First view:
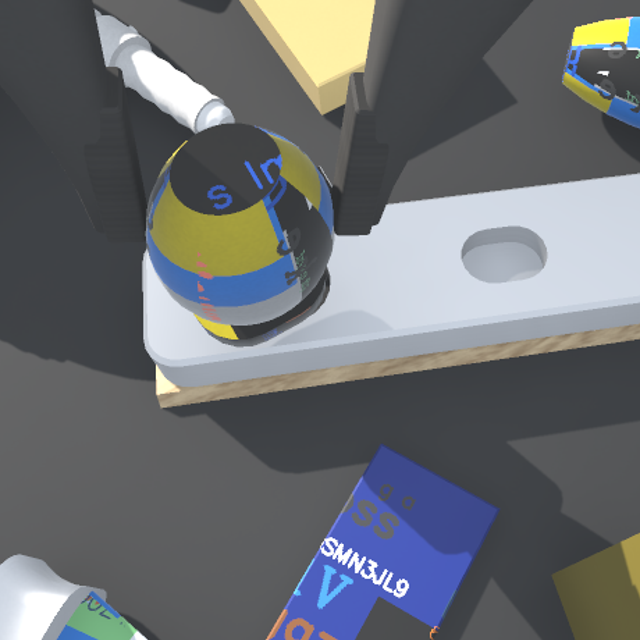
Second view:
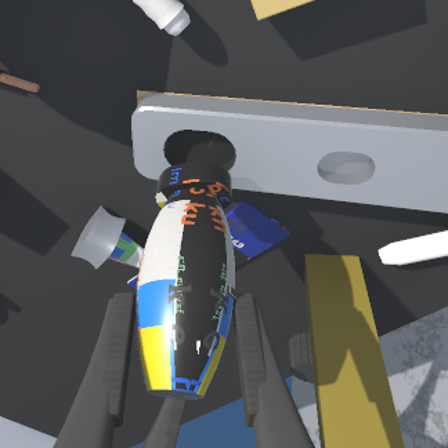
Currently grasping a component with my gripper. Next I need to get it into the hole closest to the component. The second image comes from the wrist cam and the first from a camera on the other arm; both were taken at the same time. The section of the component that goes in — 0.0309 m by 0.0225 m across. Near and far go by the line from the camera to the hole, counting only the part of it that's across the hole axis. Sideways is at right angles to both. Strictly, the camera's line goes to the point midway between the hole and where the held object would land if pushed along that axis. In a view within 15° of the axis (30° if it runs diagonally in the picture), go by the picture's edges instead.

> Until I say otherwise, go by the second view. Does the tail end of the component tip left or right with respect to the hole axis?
Right

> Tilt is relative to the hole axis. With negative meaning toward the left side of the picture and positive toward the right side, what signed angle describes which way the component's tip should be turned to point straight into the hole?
+7°

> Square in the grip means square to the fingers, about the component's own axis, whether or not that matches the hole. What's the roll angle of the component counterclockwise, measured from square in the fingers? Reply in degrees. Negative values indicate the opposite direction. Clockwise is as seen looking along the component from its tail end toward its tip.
25

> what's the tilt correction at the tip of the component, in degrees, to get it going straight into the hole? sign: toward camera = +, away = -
-15°

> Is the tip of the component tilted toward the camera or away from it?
toward

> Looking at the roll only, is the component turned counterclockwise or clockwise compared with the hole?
Counterclockwise

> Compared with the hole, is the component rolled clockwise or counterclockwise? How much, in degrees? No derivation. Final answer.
23 deg counterclockwise

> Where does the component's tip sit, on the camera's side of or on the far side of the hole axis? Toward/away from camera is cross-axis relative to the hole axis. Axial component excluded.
Far side

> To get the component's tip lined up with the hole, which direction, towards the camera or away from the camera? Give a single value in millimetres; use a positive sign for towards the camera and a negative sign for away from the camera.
7
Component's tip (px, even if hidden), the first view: [260, 291]
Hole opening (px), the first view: [266, 285]
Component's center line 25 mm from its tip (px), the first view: [252, 261]
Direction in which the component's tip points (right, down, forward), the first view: [-0.14, 0.19, 0.97]
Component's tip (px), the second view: [195, 178]
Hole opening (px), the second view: [199, 153]
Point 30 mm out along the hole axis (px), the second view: [187, 200]
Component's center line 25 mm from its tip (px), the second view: [189, 233]
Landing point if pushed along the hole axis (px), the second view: [198, 165]
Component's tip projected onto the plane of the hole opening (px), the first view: [266, 309]

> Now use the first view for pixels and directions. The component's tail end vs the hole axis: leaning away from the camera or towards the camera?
Towards

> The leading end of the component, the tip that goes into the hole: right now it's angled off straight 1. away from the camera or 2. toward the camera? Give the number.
1

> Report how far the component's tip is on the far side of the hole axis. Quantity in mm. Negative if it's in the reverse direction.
-6

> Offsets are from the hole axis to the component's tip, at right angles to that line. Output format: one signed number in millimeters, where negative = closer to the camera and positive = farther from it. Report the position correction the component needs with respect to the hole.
6
